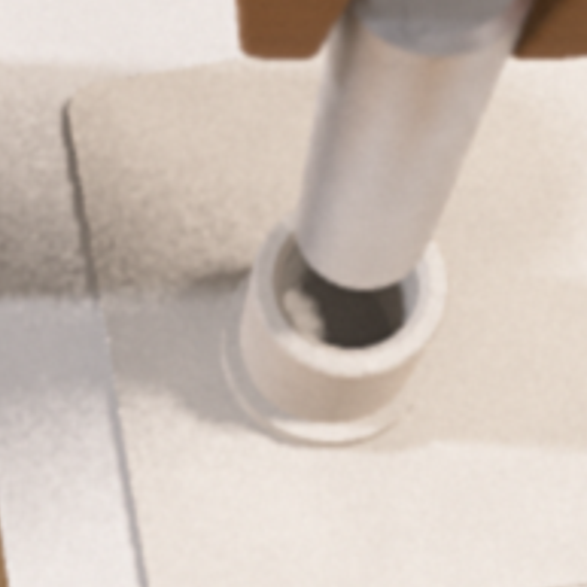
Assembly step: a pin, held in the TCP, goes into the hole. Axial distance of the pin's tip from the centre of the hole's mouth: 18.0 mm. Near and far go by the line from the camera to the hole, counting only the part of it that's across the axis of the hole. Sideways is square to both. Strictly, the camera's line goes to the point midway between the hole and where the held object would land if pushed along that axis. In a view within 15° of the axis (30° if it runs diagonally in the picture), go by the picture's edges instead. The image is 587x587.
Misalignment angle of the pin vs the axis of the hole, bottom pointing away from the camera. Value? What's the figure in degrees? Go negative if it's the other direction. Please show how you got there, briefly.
Bottom at [361, 228]
50 mm back along its center line: [427, 7]
If it were straight, that would be at [448, 1]
The difference has a component of 12.0 px closer to the camera
At about 13.28 px/mm, that's 12.0 / 13.28 = 0.9 mm
Its rear end leans asin(0.9 / 50) = 1° that way, so its bottom points farther from the camera
=> +1
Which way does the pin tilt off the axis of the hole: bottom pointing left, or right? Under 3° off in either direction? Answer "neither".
neither
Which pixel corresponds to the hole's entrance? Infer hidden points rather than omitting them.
[350, 281]
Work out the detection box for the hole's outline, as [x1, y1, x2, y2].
[281, 217, 420, 347]
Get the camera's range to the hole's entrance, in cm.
19.7 cm
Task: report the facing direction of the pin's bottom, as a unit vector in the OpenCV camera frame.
[0.14, 0.27, 0.95]
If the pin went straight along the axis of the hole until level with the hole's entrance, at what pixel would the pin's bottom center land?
[341, 282]
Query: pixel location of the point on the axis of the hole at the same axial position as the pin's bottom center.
[372, 227]
